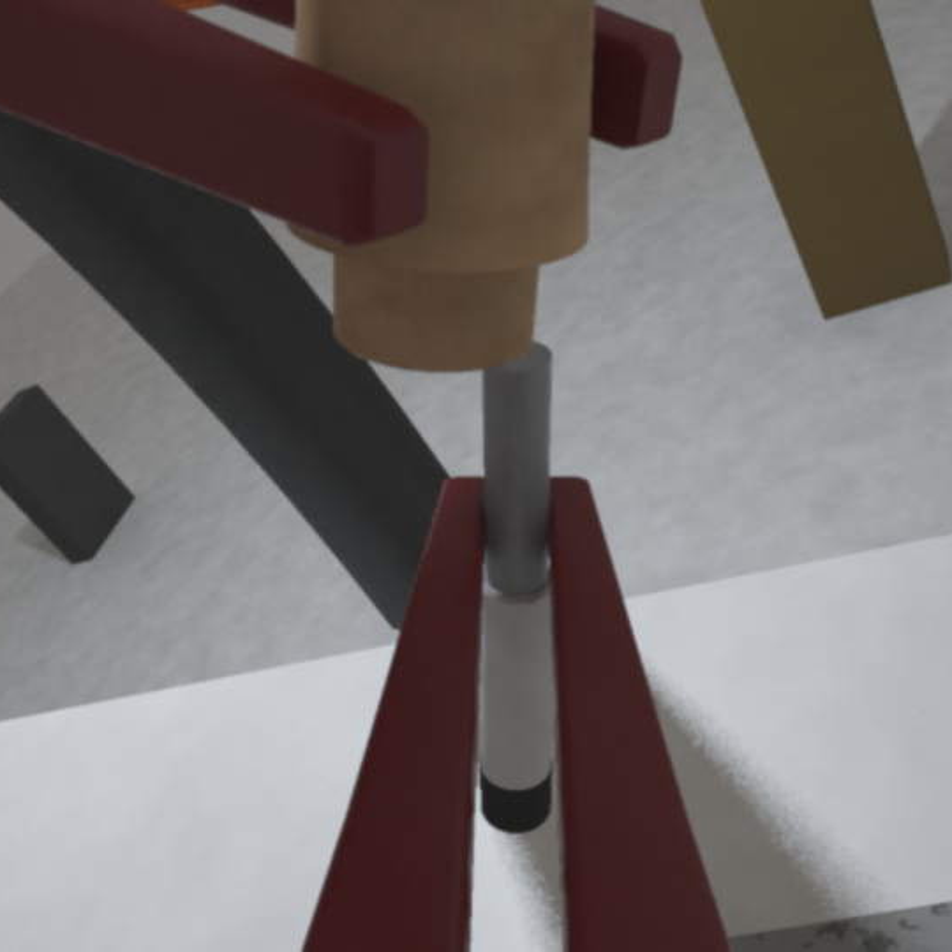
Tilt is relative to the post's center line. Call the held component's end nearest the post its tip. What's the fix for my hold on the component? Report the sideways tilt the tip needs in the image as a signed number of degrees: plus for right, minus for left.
4°
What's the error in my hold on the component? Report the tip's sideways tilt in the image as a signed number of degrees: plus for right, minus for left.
-4°
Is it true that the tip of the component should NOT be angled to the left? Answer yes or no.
yes
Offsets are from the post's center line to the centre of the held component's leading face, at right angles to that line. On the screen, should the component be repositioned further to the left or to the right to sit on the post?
It should be repositioned further to the right.
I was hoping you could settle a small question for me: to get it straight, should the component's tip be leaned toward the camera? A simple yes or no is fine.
No
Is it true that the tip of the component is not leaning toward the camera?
No
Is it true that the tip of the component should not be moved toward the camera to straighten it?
Yes
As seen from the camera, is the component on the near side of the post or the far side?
near
